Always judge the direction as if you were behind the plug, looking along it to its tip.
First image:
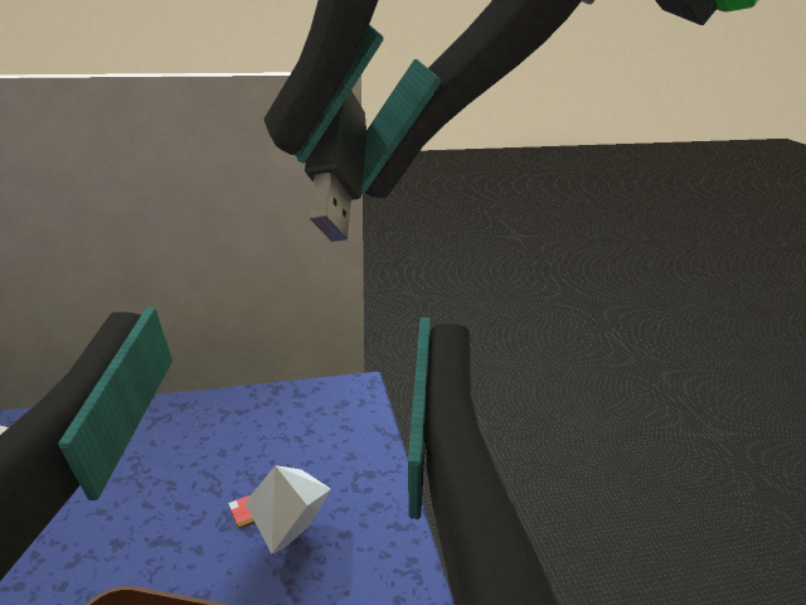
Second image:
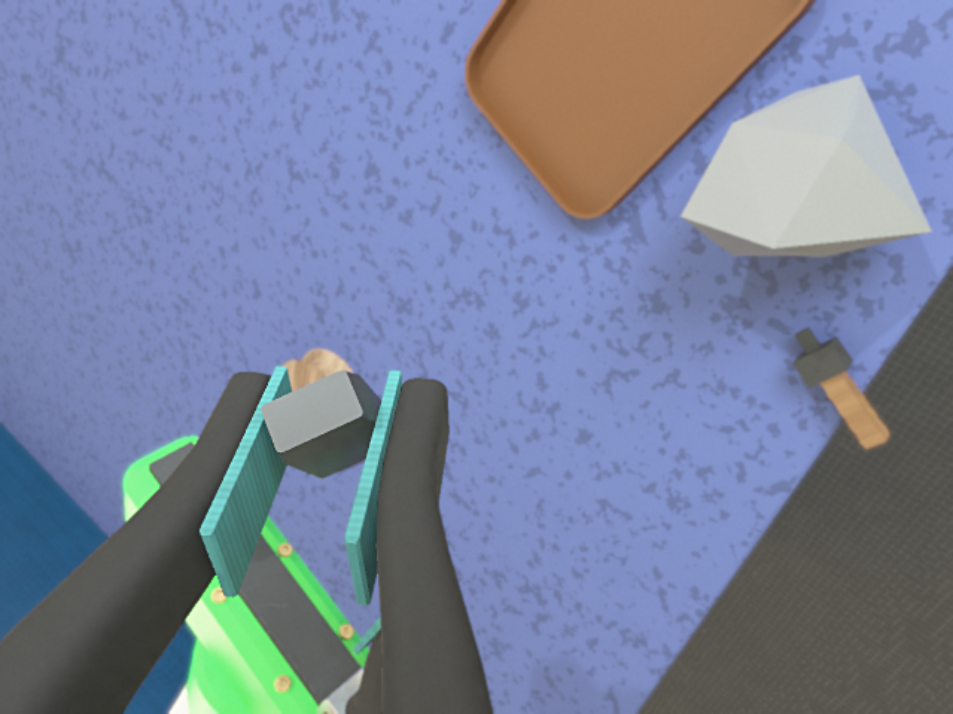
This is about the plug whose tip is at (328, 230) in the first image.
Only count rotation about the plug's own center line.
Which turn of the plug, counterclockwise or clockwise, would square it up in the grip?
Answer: clockwise
